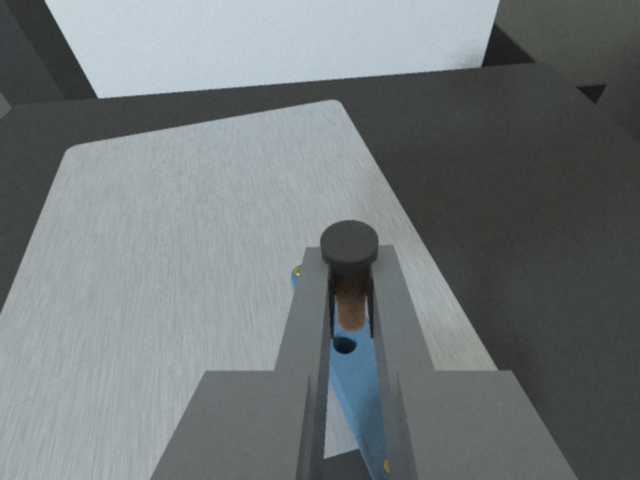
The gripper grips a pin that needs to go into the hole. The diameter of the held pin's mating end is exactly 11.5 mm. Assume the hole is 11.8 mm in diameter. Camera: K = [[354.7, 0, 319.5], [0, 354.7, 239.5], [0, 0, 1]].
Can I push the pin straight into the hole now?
Not yet. Move the pin 3.0 mm to the left and 1.3 mm away from the viewer. Then slide it straight in.

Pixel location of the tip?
(351, 320)

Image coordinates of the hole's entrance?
(344, 342)

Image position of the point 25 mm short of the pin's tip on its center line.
(350, 285)

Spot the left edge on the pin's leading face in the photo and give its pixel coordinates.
(337, 320)

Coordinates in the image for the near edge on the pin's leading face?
(351, 332)

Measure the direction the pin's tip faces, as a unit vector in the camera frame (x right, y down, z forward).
[0.08, 0.68, 0.73]

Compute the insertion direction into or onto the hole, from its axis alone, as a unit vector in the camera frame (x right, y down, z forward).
[0.06, 0.66, 0.75]

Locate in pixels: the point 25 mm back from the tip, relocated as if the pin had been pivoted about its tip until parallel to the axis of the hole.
(352, 287)

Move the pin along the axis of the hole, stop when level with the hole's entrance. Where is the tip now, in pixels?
(351, 345)
